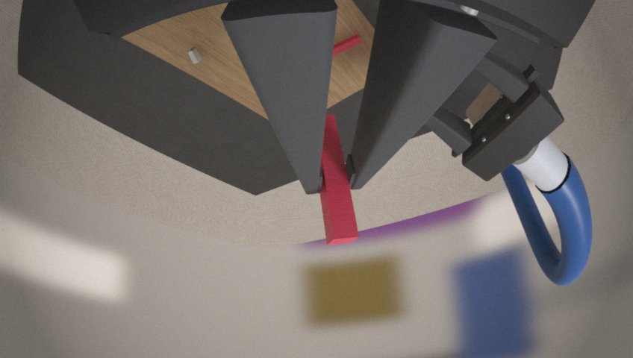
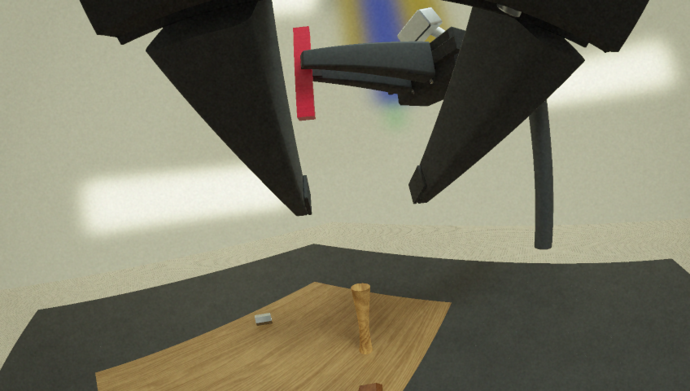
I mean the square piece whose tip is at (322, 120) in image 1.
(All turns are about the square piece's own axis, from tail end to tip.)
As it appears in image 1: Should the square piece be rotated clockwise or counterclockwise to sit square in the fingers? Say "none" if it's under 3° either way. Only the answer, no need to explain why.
counterclockwise
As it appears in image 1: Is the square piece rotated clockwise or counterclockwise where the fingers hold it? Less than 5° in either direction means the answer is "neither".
clockwise
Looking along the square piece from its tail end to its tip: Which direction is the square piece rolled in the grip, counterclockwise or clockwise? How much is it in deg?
clockwise, 12°
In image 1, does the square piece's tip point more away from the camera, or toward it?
away
